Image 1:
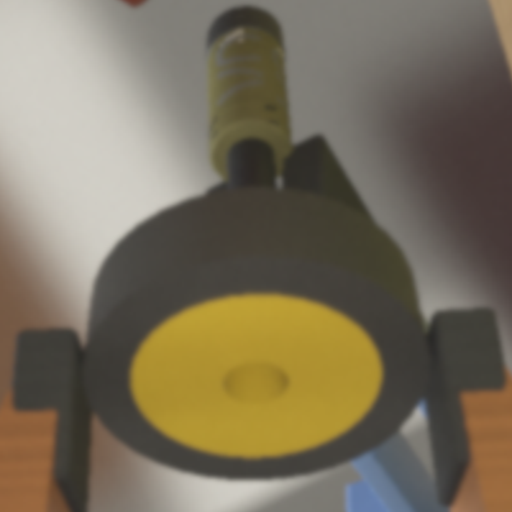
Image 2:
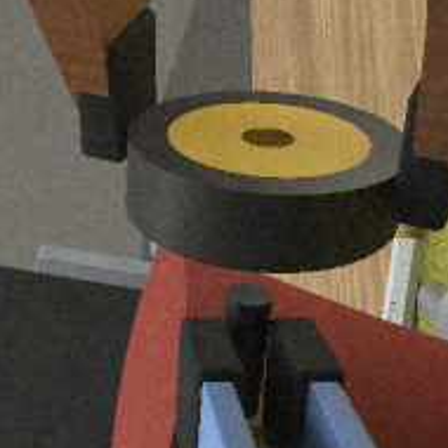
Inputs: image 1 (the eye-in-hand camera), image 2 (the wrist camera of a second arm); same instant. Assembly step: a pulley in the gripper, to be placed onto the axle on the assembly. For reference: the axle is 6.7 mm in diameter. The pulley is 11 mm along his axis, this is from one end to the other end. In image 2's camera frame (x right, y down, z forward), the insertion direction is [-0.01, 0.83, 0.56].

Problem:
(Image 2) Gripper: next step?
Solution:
Move the pulley 2.4 mm towards the camera. Then guide it straight on.
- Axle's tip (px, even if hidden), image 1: (256, 256)
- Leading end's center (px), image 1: (252, 310)
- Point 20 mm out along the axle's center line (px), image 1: (262, 378)
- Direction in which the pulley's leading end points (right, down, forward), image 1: [0.00, -0.75, 0.66]
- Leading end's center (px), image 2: (259, 213)
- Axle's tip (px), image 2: (249, 294)
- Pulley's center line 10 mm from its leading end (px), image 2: (267, 145)
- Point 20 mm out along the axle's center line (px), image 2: (265, 163)
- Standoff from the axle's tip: 11.5 mm
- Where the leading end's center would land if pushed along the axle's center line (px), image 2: (250, 286)
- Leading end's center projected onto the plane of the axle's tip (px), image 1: (249, 242)
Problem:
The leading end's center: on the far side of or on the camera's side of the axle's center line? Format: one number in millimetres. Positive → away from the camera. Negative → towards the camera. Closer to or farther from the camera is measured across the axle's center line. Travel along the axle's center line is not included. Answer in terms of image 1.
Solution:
-2.3
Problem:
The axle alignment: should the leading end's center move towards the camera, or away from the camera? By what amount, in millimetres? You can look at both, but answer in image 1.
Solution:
2.3 mm away
